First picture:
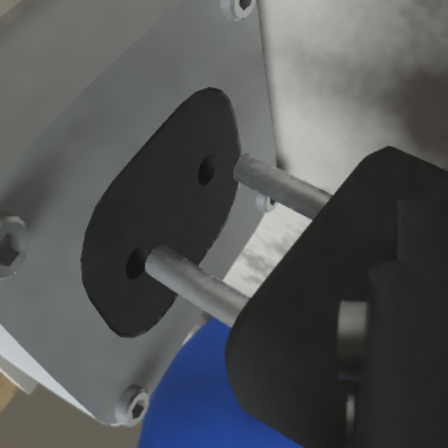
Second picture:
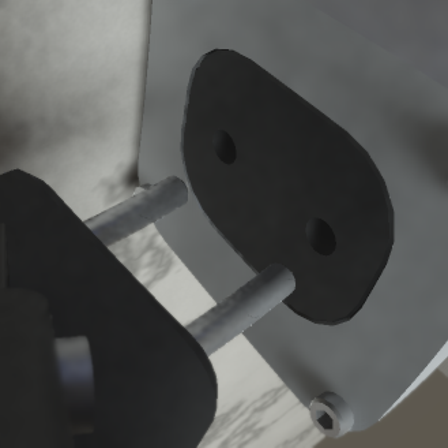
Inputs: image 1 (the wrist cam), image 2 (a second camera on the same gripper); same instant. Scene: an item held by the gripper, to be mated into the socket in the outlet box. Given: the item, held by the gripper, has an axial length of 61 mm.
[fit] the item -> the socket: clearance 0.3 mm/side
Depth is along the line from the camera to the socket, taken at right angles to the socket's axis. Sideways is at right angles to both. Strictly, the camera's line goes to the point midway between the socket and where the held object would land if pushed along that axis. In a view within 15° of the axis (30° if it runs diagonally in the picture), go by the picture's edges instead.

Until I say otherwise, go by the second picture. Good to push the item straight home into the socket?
Not yet. Tilt the item's rear end 5° up in the image and 5° away from the camera, pivoting on its tip. Move the item 2.2 mm up in the image and 3.4 mm towards the camera. Then slide it straight in.
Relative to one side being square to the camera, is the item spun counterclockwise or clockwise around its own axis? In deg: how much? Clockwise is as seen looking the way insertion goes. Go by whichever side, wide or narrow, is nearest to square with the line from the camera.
26° counterclockwise
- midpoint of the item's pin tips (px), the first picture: (198, 209)
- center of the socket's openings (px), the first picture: (173, 214)
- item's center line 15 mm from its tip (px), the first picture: (285, 258)
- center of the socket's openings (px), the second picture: (270, 189)
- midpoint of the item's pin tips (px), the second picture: (229, 230)
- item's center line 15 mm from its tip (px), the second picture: (134, 290)
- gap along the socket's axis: 5.7 mm
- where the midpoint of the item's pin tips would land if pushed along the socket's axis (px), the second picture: (263, 212)
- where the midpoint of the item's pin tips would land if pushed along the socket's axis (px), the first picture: (166, 196)
